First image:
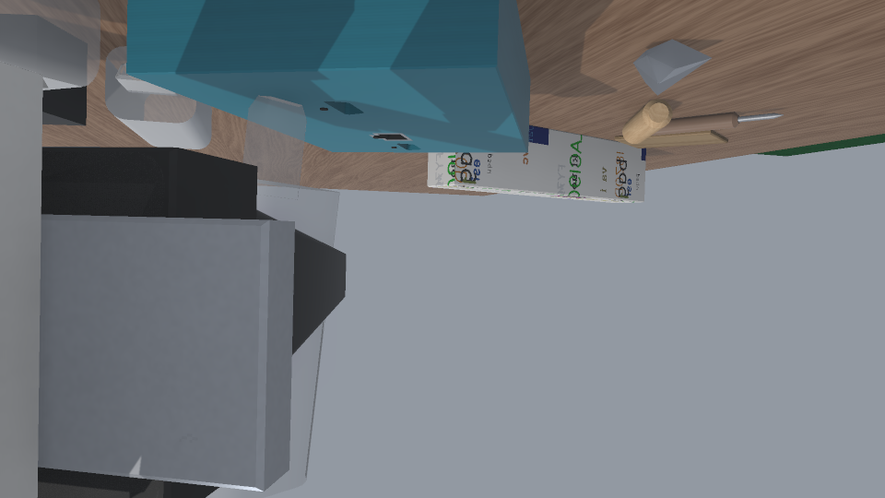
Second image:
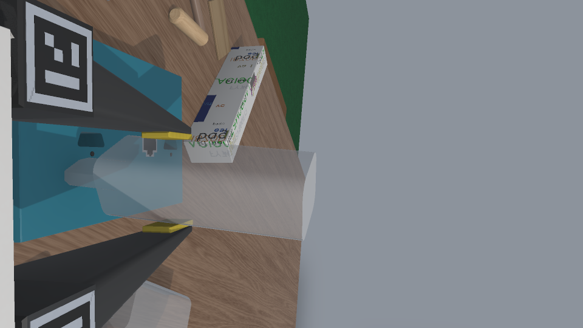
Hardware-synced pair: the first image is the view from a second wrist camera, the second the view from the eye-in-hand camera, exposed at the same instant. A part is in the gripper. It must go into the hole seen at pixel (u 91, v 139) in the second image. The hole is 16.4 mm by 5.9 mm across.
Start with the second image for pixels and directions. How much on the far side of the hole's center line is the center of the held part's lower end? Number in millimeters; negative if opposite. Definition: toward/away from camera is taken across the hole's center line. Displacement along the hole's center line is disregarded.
-11.4
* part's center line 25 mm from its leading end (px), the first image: (271, 207)
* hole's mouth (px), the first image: (345, 108)
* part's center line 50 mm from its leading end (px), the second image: (197, 182)
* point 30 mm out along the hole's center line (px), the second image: (160, 138)

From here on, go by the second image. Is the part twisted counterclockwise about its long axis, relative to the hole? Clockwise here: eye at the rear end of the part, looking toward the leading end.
yes
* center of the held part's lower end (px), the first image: (282, 101)
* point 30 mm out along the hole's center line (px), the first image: (343, 228)

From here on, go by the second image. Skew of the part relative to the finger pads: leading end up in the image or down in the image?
up
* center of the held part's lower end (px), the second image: (73, 168)

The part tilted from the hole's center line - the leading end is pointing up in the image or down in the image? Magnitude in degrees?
up, 5.5 deg

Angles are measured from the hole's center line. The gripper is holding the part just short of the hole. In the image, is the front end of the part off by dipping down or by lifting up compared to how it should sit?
up
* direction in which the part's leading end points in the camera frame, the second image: [-0.98, -0.10, 0.18]
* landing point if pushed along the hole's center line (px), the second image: (72, 168)
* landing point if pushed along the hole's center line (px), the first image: (282, 98)
